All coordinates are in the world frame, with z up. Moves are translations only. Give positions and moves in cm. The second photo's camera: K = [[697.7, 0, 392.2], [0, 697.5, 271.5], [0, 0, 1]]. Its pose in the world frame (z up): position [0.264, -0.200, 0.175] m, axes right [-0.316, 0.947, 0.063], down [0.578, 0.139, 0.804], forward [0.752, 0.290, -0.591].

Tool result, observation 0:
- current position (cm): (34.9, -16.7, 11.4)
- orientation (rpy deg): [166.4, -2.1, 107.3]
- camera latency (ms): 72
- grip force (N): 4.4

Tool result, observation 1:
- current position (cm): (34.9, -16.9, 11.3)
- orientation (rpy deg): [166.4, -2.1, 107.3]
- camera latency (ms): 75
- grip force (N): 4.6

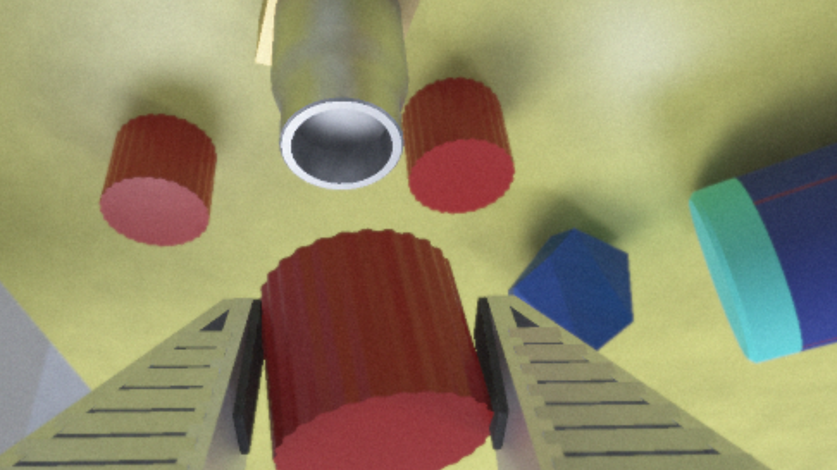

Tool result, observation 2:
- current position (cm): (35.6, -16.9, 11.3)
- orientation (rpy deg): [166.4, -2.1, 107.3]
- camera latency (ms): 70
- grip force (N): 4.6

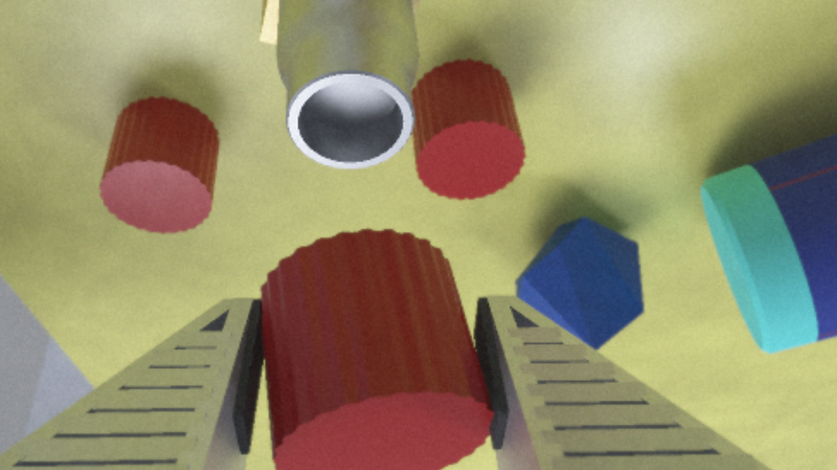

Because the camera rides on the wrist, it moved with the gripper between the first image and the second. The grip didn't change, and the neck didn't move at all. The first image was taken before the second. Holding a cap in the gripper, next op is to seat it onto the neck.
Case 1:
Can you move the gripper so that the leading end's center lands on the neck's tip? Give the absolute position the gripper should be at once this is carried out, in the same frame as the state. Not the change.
(35.7, -16.9, 7.0)

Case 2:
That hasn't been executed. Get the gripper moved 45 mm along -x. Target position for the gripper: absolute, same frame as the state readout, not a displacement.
(31.1, -16.9, 11.3)

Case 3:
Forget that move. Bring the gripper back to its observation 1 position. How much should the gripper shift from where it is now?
(-0.7, 0.0, 0.0)
